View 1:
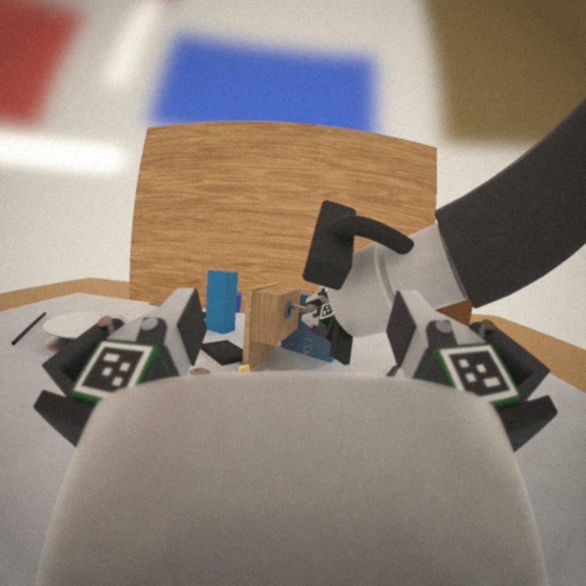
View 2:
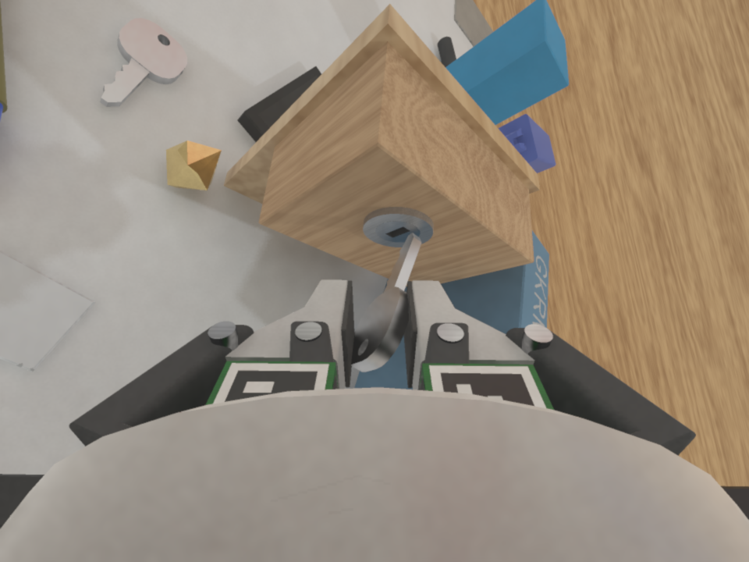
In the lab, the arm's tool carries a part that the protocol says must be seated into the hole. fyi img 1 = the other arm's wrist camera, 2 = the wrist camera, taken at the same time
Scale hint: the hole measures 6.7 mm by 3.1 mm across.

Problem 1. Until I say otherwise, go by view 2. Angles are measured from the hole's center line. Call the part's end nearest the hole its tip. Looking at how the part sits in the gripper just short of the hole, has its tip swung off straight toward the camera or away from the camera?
Its tip has swung 14° away from the camera.
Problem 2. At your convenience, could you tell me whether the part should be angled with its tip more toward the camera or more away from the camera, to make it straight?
Toward
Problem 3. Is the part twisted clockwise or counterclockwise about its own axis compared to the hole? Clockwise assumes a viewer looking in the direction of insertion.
counterclockwise
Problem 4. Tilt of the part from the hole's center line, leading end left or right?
right
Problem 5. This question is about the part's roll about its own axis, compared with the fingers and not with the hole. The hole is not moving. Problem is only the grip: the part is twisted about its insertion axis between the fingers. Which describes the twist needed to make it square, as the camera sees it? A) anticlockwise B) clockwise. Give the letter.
A
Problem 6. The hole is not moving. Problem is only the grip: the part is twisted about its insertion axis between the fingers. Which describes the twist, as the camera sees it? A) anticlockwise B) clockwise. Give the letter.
B
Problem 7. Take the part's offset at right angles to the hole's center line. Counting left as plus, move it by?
5 mm
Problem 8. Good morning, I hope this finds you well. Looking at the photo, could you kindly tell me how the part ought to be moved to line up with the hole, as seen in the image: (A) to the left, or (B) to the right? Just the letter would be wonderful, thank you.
A
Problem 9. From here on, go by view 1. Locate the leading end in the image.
(291, 306)
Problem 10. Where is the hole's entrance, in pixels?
(289, 310)
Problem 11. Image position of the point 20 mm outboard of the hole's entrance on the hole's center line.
(307, 312)
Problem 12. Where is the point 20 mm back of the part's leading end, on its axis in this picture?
(306, 310)
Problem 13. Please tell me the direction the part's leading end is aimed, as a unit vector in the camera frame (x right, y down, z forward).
[-0.78, -0.18, 0.60]
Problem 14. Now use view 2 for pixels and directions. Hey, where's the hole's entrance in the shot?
(397, 232)
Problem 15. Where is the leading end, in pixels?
(414, 236)
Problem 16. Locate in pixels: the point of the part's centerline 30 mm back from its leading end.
(377, 330)
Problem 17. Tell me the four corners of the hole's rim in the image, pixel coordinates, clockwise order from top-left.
(385, 233), (403, 226), (410, 230), (392, 237)
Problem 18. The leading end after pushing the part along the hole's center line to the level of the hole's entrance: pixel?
(414, 233)
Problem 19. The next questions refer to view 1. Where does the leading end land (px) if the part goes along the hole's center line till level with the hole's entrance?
(290, 306)
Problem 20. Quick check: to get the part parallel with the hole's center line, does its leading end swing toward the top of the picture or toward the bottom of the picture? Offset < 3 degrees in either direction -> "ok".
down
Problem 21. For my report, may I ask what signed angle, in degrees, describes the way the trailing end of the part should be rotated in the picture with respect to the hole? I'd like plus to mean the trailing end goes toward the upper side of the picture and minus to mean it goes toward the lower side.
+5°
